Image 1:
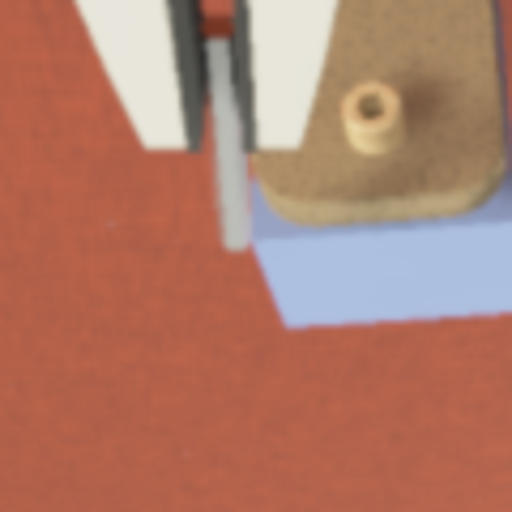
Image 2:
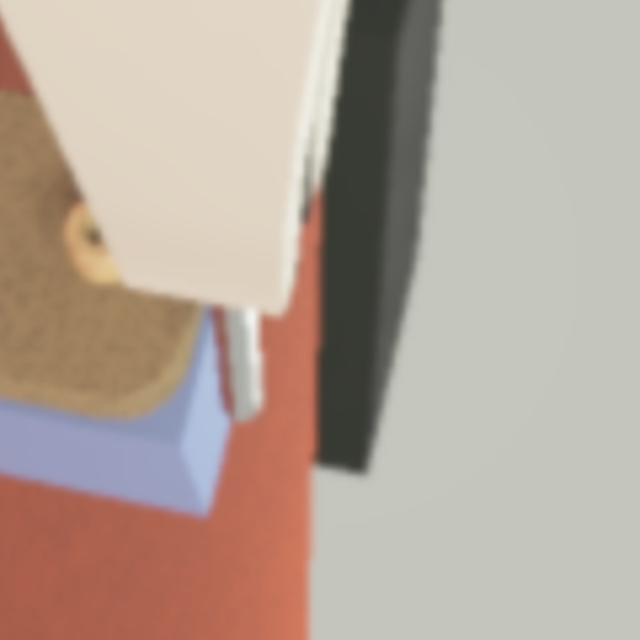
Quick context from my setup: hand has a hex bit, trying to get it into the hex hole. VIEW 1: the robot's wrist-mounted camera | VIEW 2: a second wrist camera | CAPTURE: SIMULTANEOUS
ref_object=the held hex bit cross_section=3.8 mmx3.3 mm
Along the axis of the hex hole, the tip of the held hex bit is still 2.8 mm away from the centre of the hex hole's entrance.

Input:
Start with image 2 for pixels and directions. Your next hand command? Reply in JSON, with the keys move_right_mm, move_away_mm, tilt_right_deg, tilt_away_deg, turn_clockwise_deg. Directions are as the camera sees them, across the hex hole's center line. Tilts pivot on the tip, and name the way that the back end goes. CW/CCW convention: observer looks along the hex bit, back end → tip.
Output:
{"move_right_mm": -7.9, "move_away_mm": 23.0, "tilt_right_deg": -4, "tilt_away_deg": -8, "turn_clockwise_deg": 0}
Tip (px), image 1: (236, 238)
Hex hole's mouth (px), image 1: (371, 105)
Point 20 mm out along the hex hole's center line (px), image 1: (351, 11)
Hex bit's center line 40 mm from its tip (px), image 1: (219, 42)
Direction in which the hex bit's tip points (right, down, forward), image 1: [0.00, 0.52, 0.86]
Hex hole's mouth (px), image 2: (98, 227)
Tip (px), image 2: (241, 405)
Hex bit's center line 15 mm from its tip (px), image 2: (234, 326)
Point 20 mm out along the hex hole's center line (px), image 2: (66, 136)
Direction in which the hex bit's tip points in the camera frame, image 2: [0.00, 0.52, 0.86]
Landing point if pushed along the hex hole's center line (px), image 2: (243, 414)
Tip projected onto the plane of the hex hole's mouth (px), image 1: (240, 249)
